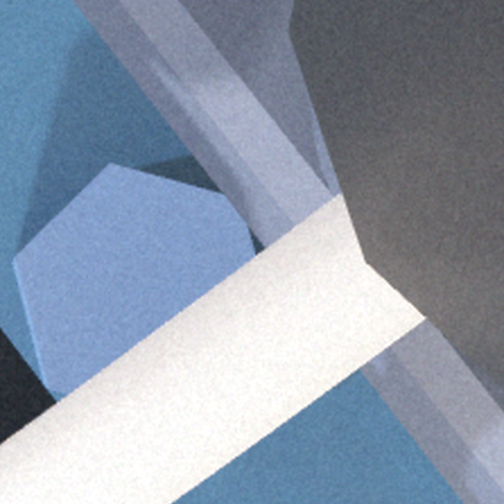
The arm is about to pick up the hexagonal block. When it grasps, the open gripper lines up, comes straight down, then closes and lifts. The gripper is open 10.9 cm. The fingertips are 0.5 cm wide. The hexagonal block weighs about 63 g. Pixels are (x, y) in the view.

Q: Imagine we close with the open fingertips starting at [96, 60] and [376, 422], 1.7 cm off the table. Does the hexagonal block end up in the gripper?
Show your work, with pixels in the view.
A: Way in: clear.
The fingers overlap it by 1.0 cm from their tips.
They meet a corner or a slope.
That's too steep for friction to hold.
Answer: No.
